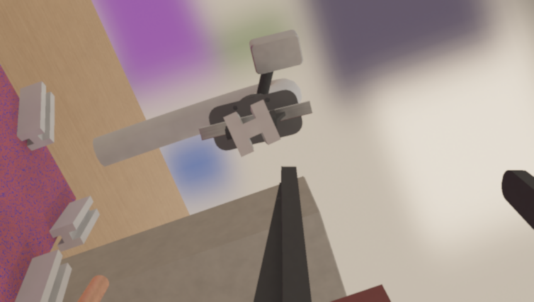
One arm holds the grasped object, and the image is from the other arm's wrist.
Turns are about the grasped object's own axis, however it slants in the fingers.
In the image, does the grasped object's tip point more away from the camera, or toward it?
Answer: toward

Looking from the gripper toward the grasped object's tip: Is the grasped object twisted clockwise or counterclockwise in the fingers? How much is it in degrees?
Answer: clockwise, 10 degrees

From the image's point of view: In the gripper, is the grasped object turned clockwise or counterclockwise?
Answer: counterclockwise
